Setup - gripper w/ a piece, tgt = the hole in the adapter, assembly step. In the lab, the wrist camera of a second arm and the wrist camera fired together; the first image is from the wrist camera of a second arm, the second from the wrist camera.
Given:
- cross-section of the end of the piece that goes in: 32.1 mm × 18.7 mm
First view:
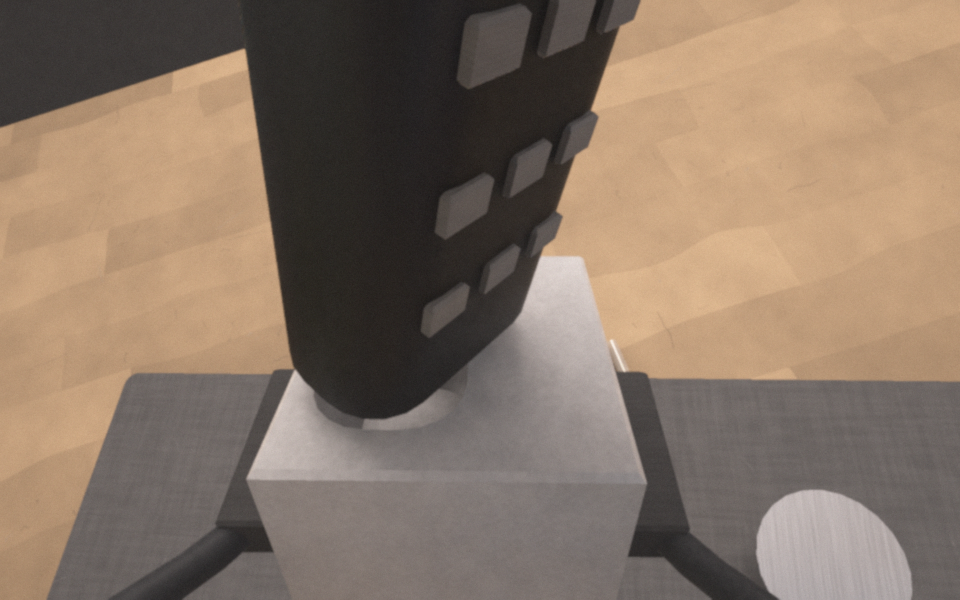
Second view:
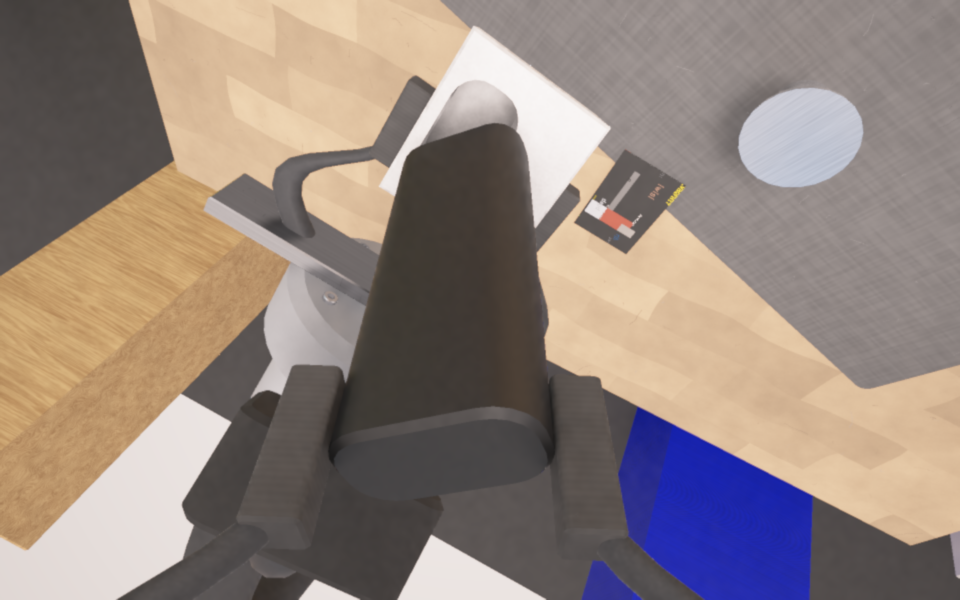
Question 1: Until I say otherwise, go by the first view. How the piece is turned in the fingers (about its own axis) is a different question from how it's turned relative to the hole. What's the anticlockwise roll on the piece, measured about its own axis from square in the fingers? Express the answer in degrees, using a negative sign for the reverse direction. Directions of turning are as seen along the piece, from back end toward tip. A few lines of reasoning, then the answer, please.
Across its tip, its midline runs from (371, 286) to (463, 359)
Square in the fingers, that would run from (390, 278) to (444, 370)
So it's rolled about 21° anticlockwise
So: +21

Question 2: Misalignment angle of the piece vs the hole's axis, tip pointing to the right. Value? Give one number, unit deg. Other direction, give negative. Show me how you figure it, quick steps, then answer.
Tip at (415, 321)
30 mm back along its center line: (443, 107)
If it were straight, that would be at (394, 76)
The difference has a component of 42.1 px to the right
At about 10.7 px/mm, that's 42.1 / 10.7 = 3.9 mm
Its back end leans asin(3.9 / 30) = 7° that way, so its tip points to the left
So: -7

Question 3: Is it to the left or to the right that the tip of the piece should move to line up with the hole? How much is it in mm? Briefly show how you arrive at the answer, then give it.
Tip at (415, 321), hole at (400, 340)
Gap along the axis ≈ 5.7 mm
Pushed straight in, it lands at (418, 355)
Its miss has a component of 17.0 px to the right
Scale that way ≈ 7.33 px/mm
Offset = 17.0 / 7.33 = 2.3 mm
So: 2.3 mm left

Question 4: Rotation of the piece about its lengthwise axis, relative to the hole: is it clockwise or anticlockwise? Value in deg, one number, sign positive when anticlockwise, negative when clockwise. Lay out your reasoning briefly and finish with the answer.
Across its tip, its midline runs from (371, 286) to (463, 359)
Matched to the hole, that would run from (351, 313) to (478, 330)
So it's rolled about 38° clockwise
So: -38

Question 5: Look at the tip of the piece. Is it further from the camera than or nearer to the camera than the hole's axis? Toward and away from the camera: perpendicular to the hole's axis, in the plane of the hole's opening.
nearer

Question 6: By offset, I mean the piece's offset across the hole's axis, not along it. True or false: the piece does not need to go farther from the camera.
False

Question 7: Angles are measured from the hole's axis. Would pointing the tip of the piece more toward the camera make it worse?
No

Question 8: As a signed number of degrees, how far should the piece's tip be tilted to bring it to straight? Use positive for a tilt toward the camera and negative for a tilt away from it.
+15°

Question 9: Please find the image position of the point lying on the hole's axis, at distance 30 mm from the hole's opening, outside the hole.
(376, 124)

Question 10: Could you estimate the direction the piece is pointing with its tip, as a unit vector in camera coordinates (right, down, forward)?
[-0.17, 0.66, 0.73]

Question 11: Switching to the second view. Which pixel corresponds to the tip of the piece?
(465, 165)

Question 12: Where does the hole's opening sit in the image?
(464, 144)

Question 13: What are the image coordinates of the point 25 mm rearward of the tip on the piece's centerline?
(460, 220)

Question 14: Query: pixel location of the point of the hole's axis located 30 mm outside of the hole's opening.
(454, 169)

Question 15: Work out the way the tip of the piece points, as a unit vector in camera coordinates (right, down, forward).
[0.02, -0.67, 0.74]

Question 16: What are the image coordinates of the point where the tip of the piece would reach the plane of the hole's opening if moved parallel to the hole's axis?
(467, 161)

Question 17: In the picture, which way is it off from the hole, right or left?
right

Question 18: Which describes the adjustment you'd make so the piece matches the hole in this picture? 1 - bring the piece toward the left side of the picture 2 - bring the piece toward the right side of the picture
1
